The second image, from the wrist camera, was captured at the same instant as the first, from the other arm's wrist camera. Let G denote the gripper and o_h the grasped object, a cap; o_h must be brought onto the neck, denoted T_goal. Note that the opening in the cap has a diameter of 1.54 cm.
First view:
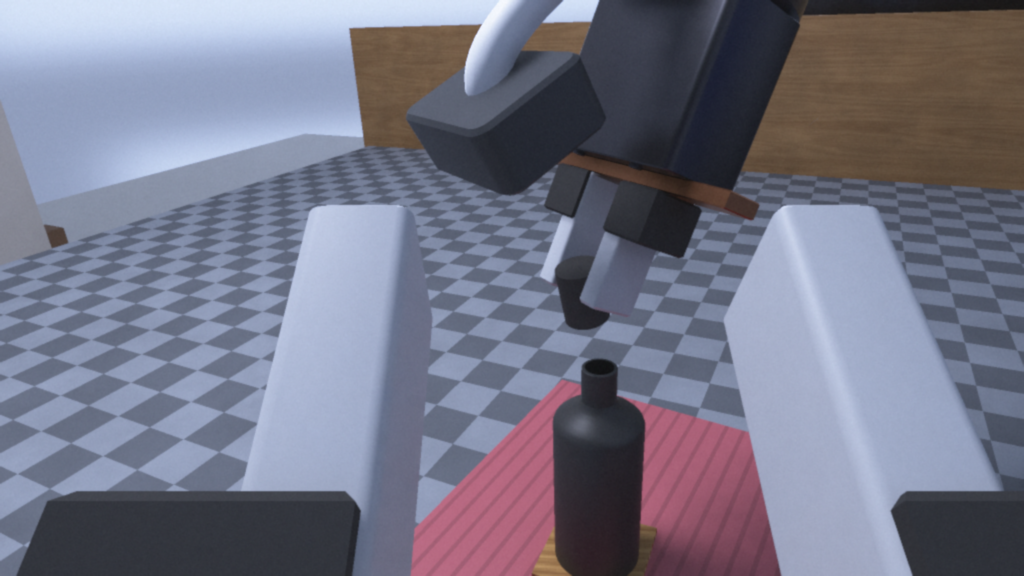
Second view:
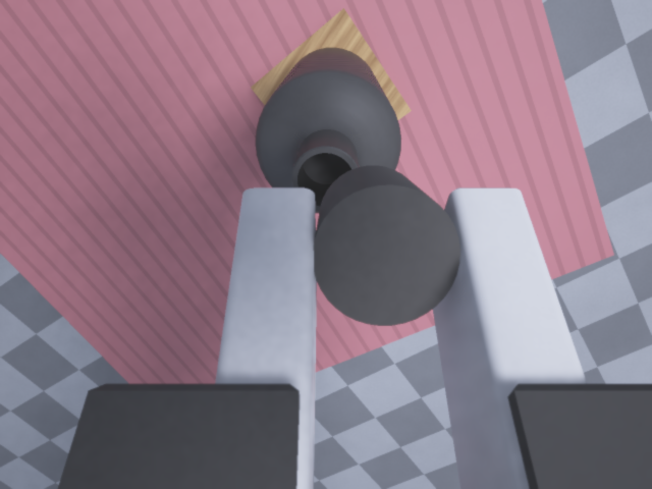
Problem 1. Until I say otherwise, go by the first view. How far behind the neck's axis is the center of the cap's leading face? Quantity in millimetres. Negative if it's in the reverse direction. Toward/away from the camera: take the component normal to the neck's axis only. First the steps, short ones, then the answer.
The first view: leading end at (587, 317), neck at (599, 367)
The second view: leading end at (371, 218), neck at (325, 180)
Let g be the gap along the axis, d the offset away from the first view's camera, and s the offset to the right in the first view
s ≈ -5.0 mm
In the first view it looks 19.7 mm out along the axis: 0.86 g + 0.51 d + 0.01 s = 19.7
In the second view it looks 8.4 mm across the axis (right is positive): 0.84 d - 0.54 s = 8.4
Solving: g = 18.9 mm, d = 6.8 mm
Answer: 6.8

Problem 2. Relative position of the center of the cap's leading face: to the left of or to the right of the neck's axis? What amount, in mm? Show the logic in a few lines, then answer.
Leading end at (587, 317), neck at (599, 367)
Gap along the axis ≈ 18.9 mm
Pushed straight on, it lands at (587, 358)
Its miss has a component of 12.4 px to the left
Scale that way ≈ 2.47 px/mm
Offset = 12.4 / 2.47 = 5.0 mm
Answer: left, 5.0 mm

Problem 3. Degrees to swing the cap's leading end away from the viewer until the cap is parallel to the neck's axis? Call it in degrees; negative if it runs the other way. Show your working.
If it were straight, the cap would be seen about 64° from end-on
It's seen about 57° from end-on
Its tail end leans 64 - 57 = 7° toward the viewer, so its leading end points away from the viewer
Answer: -7
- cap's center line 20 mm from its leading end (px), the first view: (579, 274)
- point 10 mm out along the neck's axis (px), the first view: (599, 345)
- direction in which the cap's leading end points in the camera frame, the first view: [0.22, 0.85, 0.48]
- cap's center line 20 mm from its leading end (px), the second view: (383, 250)
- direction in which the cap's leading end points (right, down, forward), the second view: [0.02, -0.27, 0.96]
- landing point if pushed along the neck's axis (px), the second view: (365, 181)
